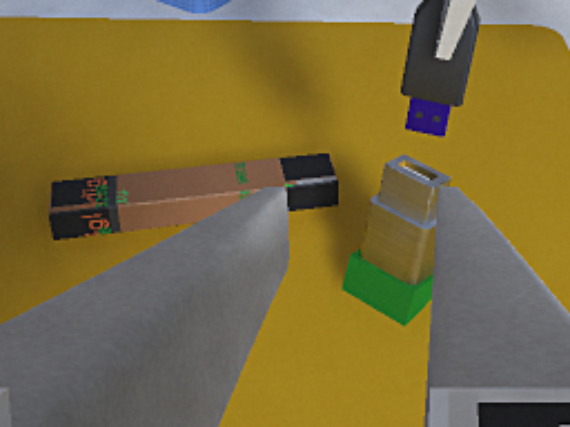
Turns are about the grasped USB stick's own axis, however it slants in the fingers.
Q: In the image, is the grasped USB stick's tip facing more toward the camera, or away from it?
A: Away
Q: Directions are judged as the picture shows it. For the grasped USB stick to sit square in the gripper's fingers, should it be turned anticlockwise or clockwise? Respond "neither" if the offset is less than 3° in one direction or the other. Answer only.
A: Anticlockwise
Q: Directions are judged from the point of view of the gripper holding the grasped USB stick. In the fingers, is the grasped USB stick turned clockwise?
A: Yes
